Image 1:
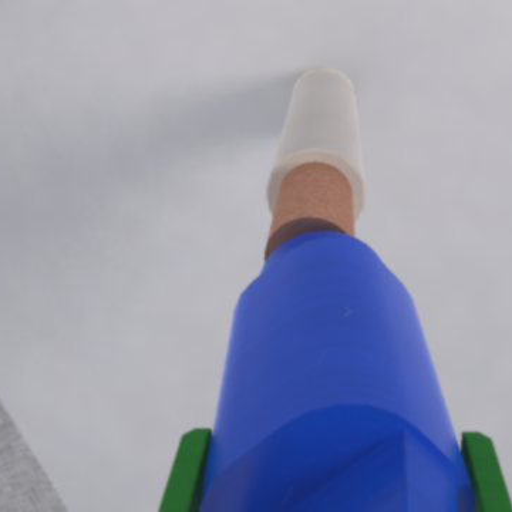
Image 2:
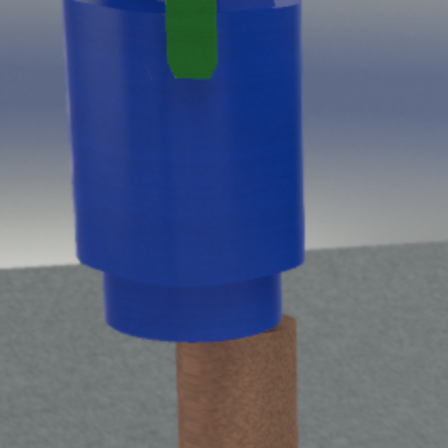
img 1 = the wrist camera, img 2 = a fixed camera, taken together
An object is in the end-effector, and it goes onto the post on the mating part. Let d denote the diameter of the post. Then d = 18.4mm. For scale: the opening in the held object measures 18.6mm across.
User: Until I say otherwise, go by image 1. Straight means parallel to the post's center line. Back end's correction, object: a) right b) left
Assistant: b

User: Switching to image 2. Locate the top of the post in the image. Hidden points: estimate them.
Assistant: [236, 321]

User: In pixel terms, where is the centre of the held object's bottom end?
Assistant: [194, 318]

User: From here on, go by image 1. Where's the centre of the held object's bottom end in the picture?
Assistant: [323, 290]

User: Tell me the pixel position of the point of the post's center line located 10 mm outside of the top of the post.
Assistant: [307, 288]

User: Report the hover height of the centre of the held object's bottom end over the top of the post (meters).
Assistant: 0.0010 m

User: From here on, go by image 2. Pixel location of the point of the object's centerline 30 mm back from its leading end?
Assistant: [186, 119]

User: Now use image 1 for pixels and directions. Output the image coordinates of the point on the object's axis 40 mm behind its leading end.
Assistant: [335, 466]

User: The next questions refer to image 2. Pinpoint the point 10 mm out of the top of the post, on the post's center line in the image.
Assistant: [234, 256]

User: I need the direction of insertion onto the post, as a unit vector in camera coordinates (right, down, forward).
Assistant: [-0.04, 0.94, 0.33]

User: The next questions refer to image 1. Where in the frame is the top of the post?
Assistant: [310, 259]

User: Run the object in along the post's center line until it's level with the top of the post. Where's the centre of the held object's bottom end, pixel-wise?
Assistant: [323, 287]

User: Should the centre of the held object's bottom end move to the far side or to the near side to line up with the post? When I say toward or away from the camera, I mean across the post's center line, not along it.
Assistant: Near side

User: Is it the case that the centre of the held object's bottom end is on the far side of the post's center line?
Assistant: Yes

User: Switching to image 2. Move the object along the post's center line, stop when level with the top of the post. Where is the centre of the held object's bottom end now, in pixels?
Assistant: [194, 324]

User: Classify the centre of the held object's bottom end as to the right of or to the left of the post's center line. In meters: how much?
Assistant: Left, 0.0063 m

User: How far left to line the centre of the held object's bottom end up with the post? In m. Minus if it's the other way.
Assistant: -0.0063
